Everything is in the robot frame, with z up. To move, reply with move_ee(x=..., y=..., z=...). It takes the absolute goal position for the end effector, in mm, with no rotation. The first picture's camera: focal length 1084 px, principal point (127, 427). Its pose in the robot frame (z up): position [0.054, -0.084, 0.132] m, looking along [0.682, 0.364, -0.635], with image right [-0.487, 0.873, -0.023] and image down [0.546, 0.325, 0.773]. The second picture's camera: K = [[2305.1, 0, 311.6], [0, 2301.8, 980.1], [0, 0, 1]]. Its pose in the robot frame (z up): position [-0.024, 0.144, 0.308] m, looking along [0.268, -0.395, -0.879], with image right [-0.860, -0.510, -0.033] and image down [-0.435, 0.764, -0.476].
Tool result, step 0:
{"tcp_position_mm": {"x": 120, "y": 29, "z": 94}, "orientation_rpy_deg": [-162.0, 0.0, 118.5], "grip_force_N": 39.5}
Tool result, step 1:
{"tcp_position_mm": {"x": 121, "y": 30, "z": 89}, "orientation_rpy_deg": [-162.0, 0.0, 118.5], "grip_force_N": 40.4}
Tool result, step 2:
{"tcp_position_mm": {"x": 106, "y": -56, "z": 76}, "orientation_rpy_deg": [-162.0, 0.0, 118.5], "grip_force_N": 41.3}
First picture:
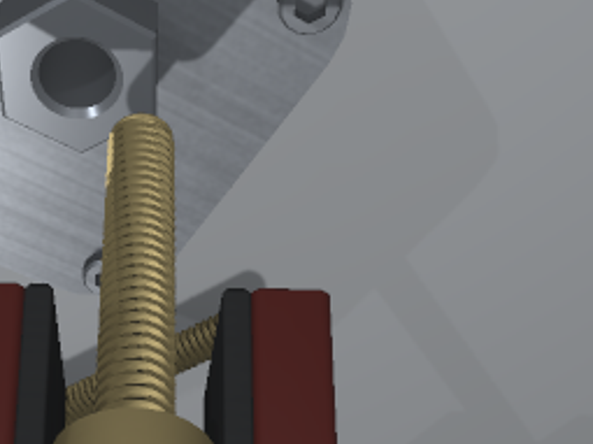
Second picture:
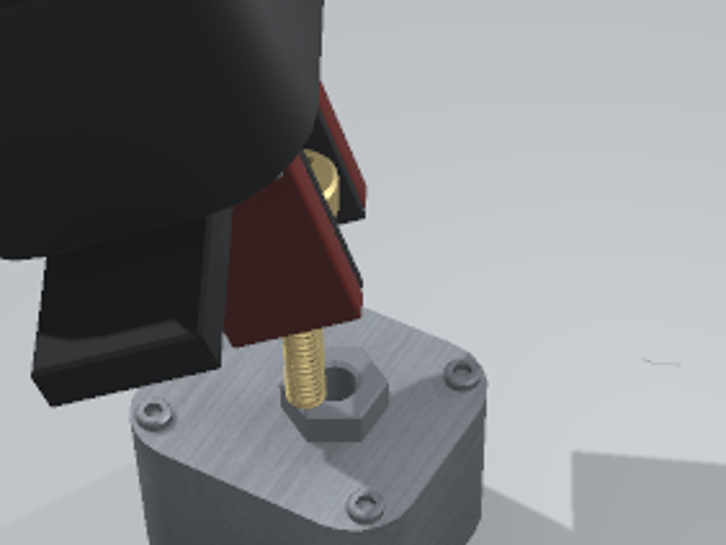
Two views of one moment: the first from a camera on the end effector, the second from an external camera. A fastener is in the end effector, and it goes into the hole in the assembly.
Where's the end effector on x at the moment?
106 mm
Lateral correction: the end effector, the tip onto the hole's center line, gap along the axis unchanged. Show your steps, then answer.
Now at {"x": 106, "y": -56, "z": 76}
Move by {"x": -1, "y": -7, "z": 0}
x: 106 - 1 = 105
y: -56 - 7 = -63
z: 76 + 0 = 76
Answer: move_ee(x=105, y=-63, z=76)
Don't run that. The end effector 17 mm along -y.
move_ee(x=106, y=-73, z=76)
